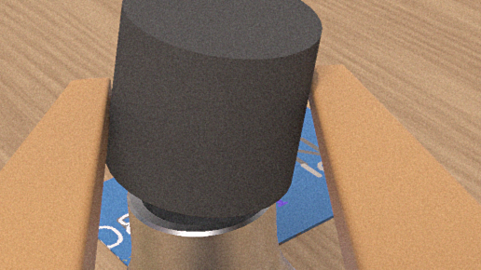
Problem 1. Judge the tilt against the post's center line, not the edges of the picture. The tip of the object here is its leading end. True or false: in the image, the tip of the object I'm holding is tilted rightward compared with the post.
False
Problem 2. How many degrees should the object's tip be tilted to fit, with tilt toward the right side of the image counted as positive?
11°
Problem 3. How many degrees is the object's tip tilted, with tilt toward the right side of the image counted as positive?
-11°
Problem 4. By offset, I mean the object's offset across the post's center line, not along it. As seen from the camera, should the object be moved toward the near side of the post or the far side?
far
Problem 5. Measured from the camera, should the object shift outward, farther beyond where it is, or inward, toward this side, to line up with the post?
Outward
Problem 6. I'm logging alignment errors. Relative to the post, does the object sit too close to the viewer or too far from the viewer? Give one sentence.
It sits too close to the viewer.
